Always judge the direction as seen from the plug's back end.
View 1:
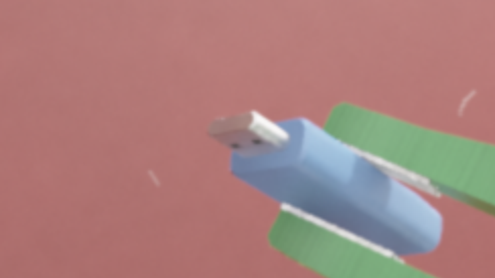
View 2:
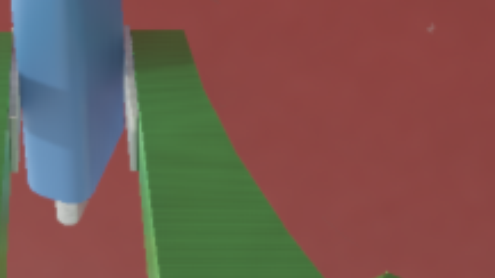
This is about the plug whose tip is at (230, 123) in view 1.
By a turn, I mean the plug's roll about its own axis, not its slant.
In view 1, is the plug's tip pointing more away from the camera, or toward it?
Toward
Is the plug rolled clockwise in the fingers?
Yes
